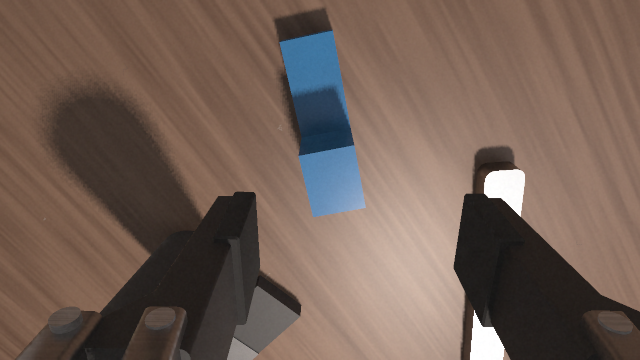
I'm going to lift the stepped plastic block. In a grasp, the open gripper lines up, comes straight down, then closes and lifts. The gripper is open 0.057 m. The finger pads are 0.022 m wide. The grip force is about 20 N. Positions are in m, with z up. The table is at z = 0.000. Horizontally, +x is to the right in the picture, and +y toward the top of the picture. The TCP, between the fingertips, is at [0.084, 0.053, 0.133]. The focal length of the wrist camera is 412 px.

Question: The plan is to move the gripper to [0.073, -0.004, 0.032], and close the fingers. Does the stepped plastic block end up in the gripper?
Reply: No.
